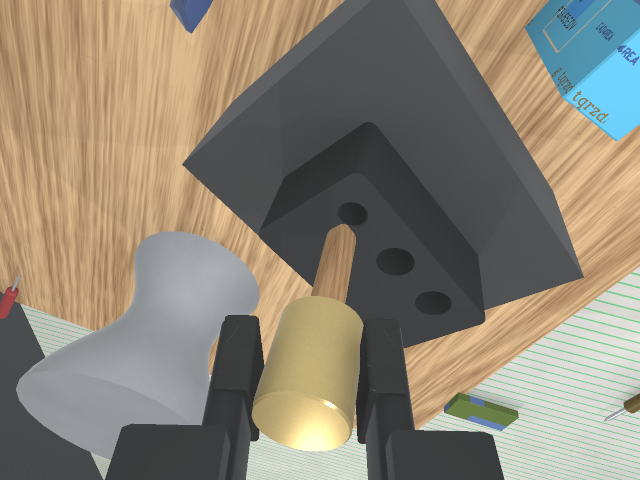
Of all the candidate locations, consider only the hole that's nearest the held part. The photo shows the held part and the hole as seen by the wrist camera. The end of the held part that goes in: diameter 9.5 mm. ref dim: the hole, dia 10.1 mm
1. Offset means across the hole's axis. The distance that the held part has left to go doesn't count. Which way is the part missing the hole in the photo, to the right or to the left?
It's missing it to the left.
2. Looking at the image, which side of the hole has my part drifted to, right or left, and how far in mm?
Left, 2 mm
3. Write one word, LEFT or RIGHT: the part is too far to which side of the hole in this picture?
LEFT
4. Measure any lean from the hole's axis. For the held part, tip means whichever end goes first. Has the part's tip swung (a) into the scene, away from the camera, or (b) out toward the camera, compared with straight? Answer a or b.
a
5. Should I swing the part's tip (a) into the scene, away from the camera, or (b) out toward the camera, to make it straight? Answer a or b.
b
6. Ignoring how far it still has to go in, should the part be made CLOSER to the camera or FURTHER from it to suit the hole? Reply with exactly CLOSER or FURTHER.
FURTHER
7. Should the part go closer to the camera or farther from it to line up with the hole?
Farther
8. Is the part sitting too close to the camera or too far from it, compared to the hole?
Too close
